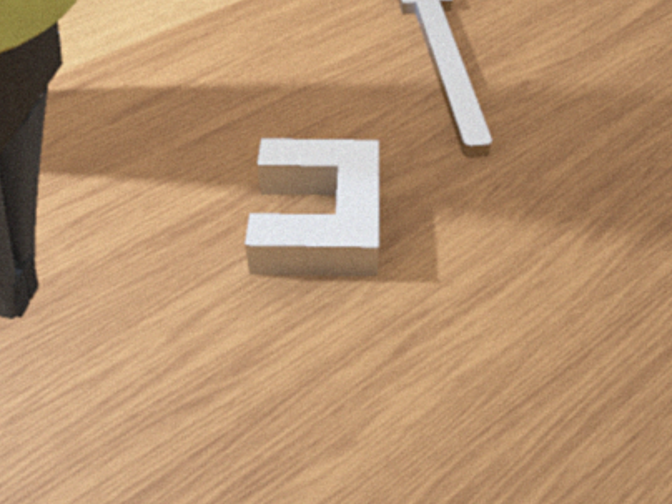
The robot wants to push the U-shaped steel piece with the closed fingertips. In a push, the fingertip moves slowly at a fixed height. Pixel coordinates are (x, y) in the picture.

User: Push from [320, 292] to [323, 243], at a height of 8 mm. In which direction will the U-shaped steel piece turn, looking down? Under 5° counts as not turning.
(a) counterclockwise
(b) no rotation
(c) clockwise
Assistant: b
